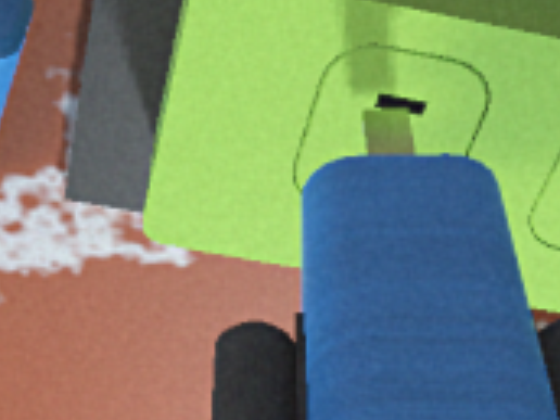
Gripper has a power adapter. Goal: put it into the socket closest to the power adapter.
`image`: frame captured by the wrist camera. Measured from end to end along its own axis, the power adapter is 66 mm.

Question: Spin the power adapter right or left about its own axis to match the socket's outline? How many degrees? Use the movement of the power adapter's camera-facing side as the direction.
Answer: right, 14°
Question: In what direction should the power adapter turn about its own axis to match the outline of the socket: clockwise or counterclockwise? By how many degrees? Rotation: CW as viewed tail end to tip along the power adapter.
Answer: clockwise, 14°
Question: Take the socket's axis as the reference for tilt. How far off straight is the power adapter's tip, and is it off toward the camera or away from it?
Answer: 2°, toward the camera
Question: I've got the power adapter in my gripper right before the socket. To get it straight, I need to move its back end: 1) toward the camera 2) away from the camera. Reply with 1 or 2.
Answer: 1
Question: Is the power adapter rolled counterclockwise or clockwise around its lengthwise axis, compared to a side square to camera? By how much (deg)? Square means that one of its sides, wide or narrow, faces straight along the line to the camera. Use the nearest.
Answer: clockwise, 8°
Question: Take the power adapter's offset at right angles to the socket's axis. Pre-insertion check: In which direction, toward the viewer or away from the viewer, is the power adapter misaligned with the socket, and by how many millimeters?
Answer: Toward the viewer, 4 mm
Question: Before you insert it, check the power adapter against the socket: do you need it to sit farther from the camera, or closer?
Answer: Farther
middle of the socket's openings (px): (388, 138)
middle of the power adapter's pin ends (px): (382, 147)
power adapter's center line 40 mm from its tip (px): (411, 372)
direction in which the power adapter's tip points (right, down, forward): [0.01, -0.63, 0.78]
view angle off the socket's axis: 38°
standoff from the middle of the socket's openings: 7 mm
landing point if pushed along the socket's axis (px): (378, 118)
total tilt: 2°
